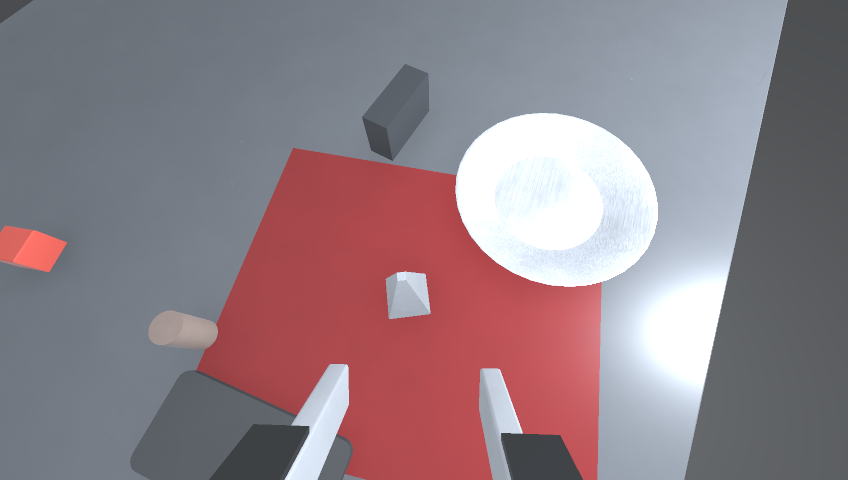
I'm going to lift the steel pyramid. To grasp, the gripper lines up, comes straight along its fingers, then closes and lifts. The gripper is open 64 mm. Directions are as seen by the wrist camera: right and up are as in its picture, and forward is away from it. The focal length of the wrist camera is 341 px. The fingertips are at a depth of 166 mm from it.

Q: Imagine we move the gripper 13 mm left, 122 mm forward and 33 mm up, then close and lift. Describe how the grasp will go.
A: It's held firmly, and lifts cleanly.

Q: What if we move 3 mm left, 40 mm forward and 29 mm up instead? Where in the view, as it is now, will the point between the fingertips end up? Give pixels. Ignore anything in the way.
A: [410, 310]

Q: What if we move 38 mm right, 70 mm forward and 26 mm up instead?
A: [471, 306]

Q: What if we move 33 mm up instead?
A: [413, 319]
